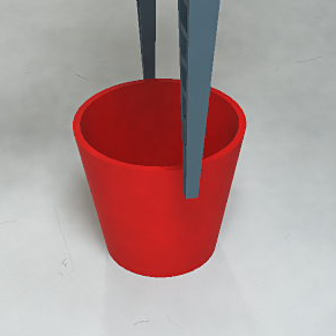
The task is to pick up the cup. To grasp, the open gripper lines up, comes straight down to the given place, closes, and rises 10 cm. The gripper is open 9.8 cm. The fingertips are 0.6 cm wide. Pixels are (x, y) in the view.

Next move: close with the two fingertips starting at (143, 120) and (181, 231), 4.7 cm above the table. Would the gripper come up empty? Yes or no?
No
